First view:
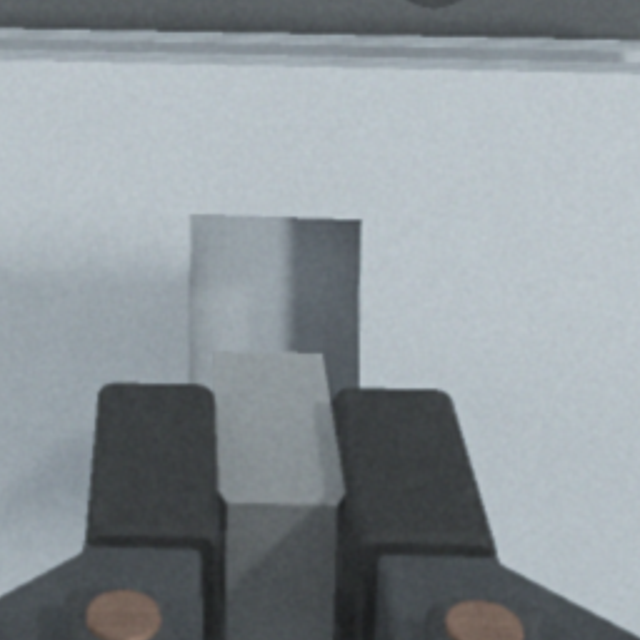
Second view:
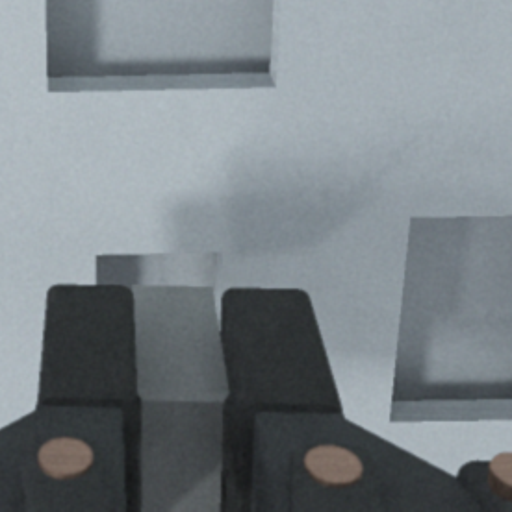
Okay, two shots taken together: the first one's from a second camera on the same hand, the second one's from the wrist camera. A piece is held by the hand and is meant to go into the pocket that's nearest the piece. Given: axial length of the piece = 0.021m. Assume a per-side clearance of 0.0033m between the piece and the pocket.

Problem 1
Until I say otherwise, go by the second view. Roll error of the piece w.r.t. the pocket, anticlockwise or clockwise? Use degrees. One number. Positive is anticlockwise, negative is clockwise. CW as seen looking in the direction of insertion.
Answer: 0

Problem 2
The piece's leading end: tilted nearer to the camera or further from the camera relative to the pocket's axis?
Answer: Further

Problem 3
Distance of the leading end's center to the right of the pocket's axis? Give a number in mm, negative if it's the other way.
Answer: 1.3

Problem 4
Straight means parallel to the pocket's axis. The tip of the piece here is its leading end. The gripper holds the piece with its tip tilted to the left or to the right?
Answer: The tip is tilted to the right.

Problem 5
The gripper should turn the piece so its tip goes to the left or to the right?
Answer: So the tip goes to the left.

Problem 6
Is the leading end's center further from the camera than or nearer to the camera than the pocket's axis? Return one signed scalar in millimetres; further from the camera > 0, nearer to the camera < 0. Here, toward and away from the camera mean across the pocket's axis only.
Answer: -5.0

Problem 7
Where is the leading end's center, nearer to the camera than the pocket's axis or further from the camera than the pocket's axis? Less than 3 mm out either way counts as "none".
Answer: Nearer
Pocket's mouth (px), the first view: (273, 332)
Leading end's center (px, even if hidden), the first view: (265, 430)
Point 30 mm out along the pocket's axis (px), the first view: (270, 499)
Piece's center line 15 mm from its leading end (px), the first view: (275, 536)
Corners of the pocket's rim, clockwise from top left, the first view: (188, 213), (363, 219), (358, 448), (188, 439)
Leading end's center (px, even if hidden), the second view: (170, 342)
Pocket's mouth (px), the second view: (157, 328)
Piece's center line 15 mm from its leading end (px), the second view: (177, 423)
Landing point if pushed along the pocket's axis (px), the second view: (162, 294)
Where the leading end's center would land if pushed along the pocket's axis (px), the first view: (267, 382)
